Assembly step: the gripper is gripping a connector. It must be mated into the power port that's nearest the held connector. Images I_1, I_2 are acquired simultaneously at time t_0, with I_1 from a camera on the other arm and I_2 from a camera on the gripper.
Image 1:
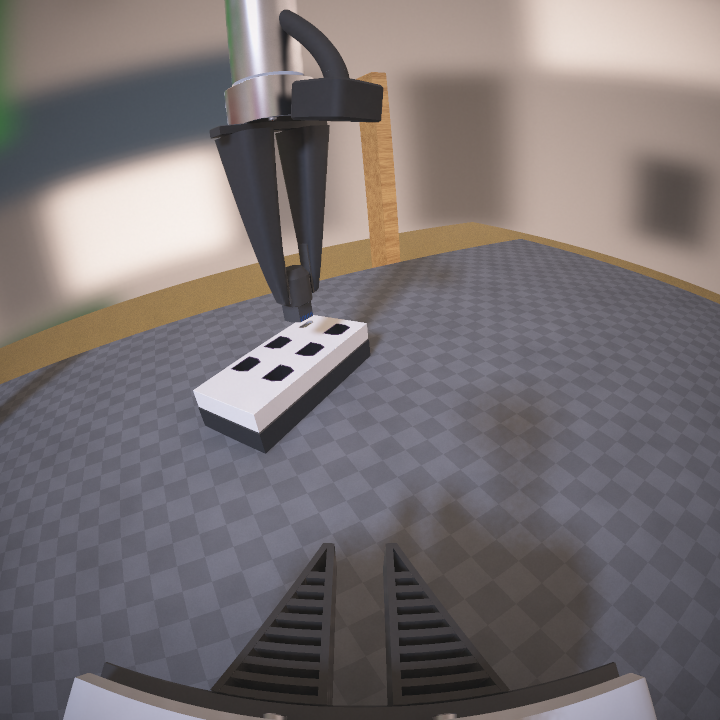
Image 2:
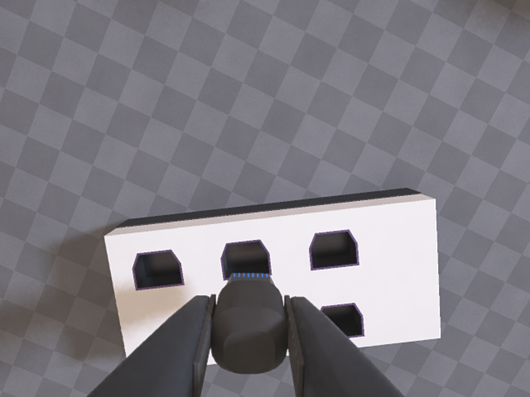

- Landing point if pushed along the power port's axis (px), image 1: [305, 350]
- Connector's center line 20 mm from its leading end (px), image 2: [249, 318]
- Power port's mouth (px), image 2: [245, 259]
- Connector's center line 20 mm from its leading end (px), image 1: [296, 292]
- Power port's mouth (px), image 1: [310, 349]
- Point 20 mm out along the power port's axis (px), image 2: [243, 276]
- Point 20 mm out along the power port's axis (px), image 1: [307, 326]
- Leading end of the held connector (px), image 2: [250, 292]
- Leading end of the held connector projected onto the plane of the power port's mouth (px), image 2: [251, 266]
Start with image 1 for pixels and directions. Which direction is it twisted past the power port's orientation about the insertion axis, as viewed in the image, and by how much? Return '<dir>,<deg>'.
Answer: clockwise,8
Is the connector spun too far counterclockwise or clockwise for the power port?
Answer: Clockwise
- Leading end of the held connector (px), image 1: [300, 317]
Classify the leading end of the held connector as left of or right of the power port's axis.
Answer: Left
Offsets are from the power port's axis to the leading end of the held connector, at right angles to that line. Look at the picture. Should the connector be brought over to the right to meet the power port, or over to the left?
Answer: right
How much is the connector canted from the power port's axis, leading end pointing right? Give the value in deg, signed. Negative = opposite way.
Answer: 0
